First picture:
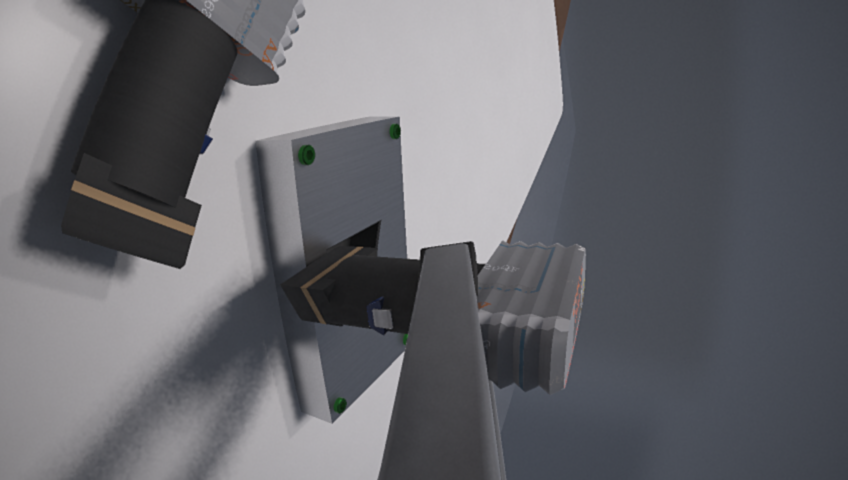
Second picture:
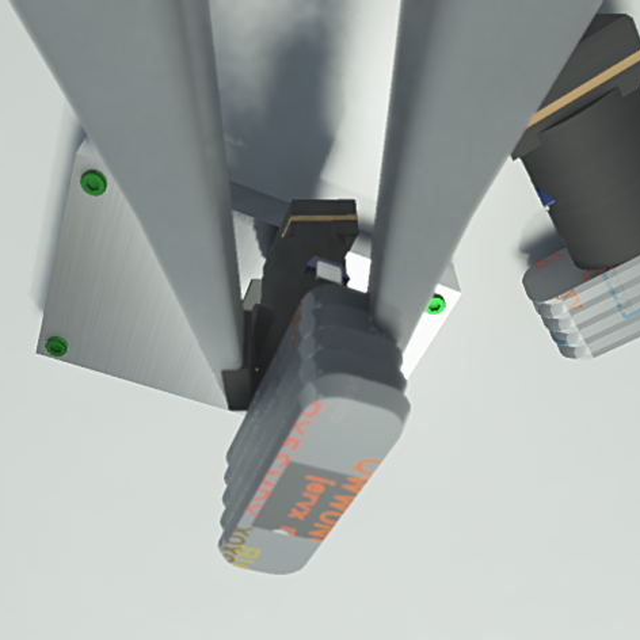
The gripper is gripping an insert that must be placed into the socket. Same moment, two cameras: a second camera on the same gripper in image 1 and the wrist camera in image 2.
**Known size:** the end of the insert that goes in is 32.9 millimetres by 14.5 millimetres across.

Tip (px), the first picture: (313, 284)
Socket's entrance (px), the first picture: (357, 254)
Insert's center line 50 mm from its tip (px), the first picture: (464, 300)
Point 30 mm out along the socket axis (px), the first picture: (431, 266)
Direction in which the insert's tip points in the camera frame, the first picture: [-0.92, -0.05, 0.39]
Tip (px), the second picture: (303, 240)
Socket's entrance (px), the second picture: (265, 320)
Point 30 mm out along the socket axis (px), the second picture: (259, 389)
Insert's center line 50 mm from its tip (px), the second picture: (303, 378)
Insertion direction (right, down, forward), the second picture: [0.01, -0.66, 0.76]
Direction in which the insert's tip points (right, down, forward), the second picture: [0.00, -0.72, 0.69]
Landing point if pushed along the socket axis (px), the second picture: (303, 237)
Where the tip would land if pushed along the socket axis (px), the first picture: (309, 283)
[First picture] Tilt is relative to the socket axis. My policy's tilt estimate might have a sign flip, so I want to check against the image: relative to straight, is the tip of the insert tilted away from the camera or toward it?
The tip is tilted toward the camera.
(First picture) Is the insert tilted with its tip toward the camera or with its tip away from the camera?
It's tilted 3.0° with its tip toward the camera.
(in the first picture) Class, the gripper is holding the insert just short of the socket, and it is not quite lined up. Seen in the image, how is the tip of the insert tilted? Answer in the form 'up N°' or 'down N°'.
down 4.5°
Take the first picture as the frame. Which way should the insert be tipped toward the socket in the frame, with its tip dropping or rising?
rising
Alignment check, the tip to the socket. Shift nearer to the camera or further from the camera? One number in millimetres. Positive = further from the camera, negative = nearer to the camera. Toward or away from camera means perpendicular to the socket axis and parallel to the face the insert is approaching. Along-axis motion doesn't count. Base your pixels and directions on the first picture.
24.7
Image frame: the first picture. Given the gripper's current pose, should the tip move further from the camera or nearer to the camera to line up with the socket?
Further
